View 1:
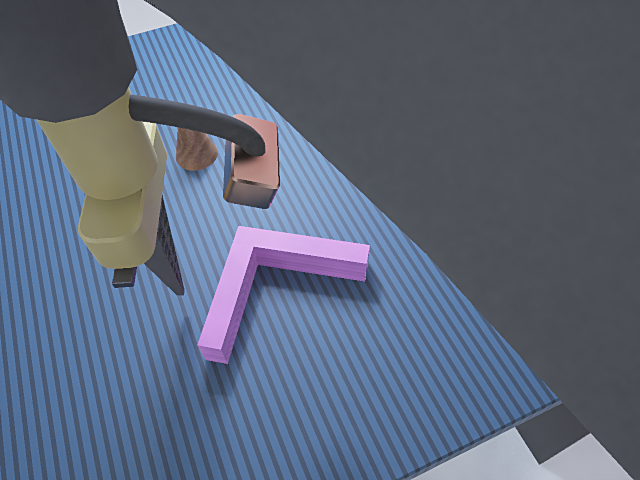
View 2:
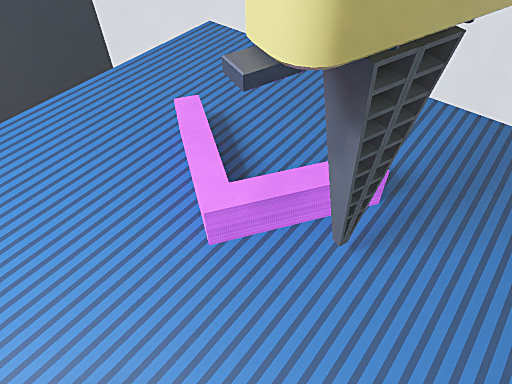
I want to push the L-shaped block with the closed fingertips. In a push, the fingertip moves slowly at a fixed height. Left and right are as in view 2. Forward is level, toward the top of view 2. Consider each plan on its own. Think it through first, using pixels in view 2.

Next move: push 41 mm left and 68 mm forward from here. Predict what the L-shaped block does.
Center of mass: (248, 175)
Path: (340, 240) to (266, 161)
Looking along the push, its line passes 15 mm right of the center of mass.
Pushing on the right turns it counterclockwise.
Answer: It slides, and turns counterclockwise by about 15° (seen from above).

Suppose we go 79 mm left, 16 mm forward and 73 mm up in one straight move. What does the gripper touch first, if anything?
Path of the gripper's tip: (340, 240) to (189, 123)
Height above the table: 21 mm to 94 mm
Nothing is in the way.
Answer: Nothing

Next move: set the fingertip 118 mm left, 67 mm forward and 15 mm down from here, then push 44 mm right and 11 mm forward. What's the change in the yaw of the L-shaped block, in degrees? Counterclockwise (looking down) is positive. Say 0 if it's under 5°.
Center of mass: (248, 175)
Path: (161, 179) to (222, 168)
Looking along the push, its line passes 22 mm left of the center of mass.
Pushing on the left turns it clockwise.
Answer: -11

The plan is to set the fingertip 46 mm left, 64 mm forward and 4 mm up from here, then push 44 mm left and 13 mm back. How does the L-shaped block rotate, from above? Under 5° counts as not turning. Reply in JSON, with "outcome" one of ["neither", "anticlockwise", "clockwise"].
Center of mass: (248, 175)
Path: (260, 162) to (195, 175)
Looking along the push, its line passes 1 mm right of the center of mass.
That leaves almost no lever to turn it.
Answer: {"outcome": "neither"}

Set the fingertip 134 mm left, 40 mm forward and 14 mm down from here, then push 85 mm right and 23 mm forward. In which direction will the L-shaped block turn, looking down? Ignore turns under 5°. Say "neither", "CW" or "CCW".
Center of mass: (248, 175)
Path: (130, 206) to (255, 182)
Looking along the push, its line passes 1 mm left of the center of mass.
That leaves almost no lever to turn it.
Answer: neither

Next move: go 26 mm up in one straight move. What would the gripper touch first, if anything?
Path of the gripper's tip: (340, 240) to (347, 211)
Height above the table: 21 mm to 48 mm
Nothing is in the way.
Answer: Nothing
